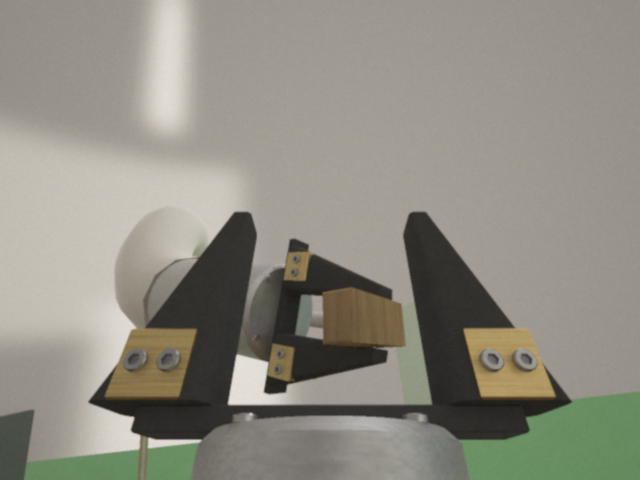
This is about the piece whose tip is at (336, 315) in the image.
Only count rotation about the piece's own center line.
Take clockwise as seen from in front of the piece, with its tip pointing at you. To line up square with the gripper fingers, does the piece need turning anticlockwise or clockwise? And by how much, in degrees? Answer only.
Clockwise, 11°
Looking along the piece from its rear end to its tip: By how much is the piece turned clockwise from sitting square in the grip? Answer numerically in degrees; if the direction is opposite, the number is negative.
11
